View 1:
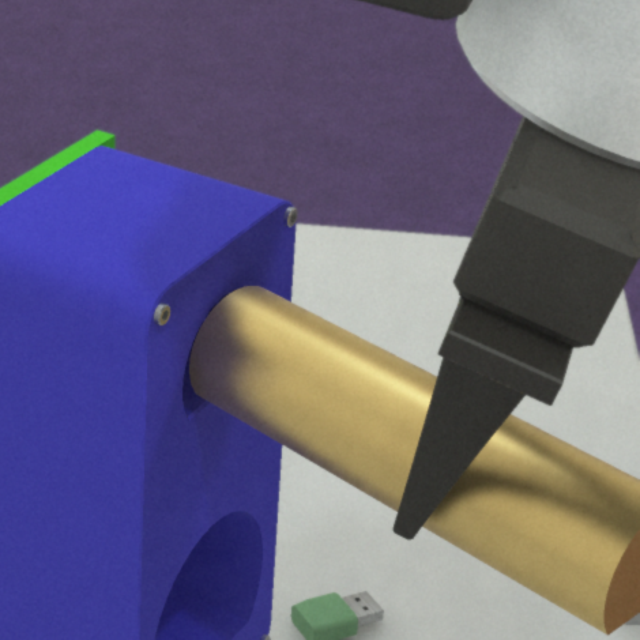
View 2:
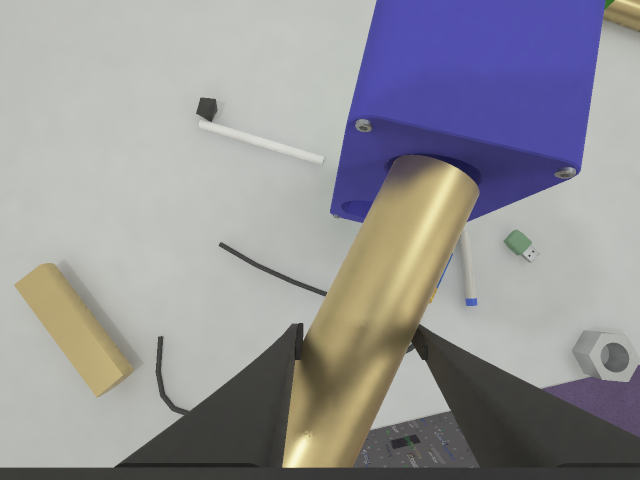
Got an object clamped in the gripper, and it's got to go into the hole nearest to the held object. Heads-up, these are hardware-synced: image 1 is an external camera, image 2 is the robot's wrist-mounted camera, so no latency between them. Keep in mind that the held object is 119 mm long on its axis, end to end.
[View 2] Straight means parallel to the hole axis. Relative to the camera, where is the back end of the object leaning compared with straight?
Toward the camera
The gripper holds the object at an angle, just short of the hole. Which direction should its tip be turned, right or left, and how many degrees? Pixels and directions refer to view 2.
Left, 13.2 degrees
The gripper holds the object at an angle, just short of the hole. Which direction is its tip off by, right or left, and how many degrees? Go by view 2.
Right, 13.2 degrees
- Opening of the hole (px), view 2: (431, 174)
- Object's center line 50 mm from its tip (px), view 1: (390, 430)
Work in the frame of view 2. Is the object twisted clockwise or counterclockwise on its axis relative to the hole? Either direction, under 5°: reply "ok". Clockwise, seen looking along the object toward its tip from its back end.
ok
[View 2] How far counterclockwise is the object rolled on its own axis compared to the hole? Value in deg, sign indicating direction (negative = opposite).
0.7
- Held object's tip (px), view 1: (235, 345)
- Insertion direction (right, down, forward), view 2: [0.23, -0.96, 0.13]
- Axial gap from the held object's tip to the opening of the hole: 4 mm
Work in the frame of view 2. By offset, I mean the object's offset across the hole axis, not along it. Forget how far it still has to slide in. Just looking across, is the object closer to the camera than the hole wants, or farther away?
closer
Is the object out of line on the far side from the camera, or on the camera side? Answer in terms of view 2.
On the camera side, 5 mm.
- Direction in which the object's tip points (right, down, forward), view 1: [-0.61, -0.31, 0.73]
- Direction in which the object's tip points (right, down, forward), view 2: [0.46, -0.88, 0.12]
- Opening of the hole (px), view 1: (220, 358)
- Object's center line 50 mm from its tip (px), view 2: (374, 303)
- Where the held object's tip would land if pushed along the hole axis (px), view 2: (436, 170)
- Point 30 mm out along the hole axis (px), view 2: (415, 250)
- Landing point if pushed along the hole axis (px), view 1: (221, 340)
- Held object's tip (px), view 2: (434, 180)
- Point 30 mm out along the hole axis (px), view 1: (326, 396)
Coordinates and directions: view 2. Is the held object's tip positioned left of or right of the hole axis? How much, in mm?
Right, 2 mm
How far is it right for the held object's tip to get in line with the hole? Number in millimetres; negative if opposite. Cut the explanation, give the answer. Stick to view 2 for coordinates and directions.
-2
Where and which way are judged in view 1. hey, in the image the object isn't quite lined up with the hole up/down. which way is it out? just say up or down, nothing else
up
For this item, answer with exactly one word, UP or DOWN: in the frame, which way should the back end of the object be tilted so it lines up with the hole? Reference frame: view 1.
UP
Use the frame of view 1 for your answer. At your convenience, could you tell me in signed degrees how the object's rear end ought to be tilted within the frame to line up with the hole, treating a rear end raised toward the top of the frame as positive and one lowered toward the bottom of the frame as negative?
+7.6°
